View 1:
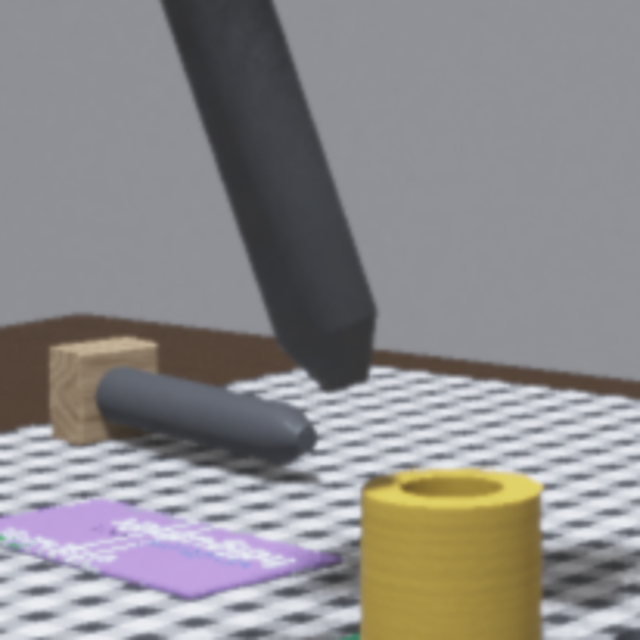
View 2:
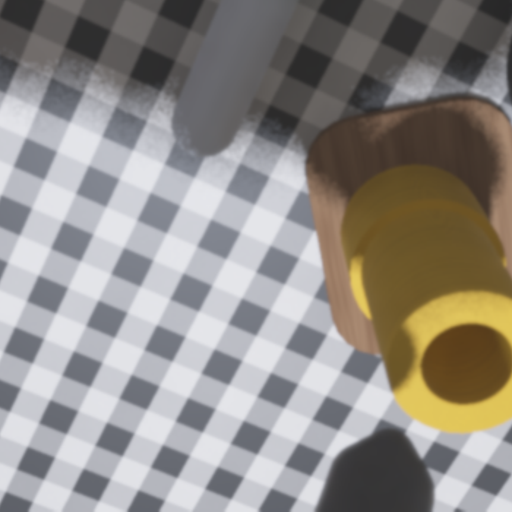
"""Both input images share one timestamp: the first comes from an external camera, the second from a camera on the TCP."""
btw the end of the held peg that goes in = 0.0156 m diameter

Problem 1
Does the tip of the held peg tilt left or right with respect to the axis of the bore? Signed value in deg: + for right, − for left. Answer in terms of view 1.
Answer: 18.4

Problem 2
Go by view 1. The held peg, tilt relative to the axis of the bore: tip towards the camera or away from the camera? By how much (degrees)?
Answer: towards, 2.6°

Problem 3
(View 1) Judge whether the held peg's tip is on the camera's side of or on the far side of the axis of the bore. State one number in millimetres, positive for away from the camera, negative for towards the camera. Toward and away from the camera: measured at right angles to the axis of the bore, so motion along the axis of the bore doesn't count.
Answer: -1.8

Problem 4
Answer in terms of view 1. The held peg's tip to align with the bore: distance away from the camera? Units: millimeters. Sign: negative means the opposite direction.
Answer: 1.8
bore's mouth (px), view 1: (451, 487)
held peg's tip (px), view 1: (347, 386)
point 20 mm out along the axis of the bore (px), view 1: (451, 354)
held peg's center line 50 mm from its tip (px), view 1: (237, 62)
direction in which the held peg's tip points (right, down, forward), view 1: [0.31, 0.94, 0.11]
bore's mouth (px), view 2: (467, 364)
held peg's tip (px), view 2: (392, 446)
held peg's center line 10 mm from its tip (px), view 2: (380, 488)
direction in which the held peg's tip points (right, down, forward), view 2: [0.32, -0.34, 0.88]
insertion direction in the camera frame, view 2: [0.00, -0.34, 0.94]
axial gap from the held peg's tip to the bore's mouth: 15.6 mm
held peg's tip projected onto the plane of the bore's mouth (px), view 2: (378, 390)
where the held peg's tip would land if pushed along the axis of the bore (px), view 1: (348, 490)
